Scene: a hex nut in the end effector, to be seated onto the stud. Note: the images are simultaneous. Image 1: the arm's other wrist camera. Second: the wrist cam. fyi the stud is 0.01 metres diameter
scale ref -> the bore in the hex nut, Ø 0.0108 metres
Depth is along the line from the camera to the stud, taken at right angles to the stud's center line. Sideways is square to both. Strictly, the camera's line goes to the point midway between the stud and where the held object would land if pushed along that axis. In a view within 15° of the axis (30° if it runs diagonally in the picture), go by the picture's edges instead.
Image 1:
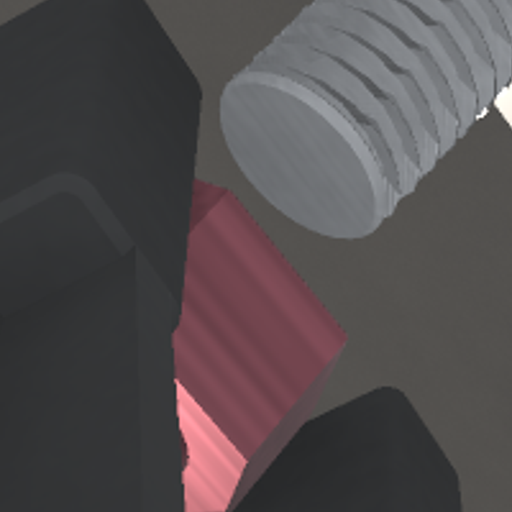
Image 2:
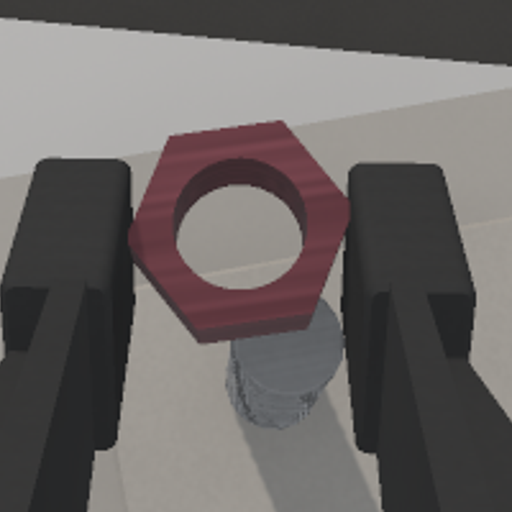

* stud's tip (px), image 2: (289, 340)
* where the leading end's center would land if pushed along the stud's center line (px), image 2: (238, 255)
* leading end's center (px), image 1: (203, 279)
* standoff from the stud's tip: 3.4 mm
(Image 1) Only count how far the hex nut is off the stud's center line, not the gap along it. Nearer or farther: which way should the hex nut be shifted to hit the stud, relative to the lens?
Nearer
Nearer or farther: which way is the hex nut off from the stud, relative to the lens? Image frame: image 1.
Farther
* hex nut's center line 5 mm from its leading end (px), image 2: (239, 233)
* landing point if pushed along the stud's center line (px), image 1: (245, 235)
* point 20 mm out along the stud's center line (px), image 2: (307, 292)
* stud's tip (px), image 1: (296, 162)
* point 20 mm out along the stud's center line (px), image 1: (9, 456)
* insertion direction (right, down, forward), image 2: [-0.05, 0.21, 0.98]
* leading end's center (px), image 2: (239, 246)
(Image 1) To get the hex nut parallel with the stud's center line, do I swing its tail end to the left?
yes
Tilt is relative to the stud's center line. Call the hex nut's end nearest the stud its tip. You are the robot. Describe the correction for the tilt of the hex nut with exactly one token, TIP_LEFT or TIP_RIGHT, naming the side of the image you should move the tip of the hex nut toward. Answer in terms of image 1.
TIP_RIGHT
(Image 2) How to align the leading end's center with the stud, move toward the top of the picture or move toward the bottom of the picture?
down
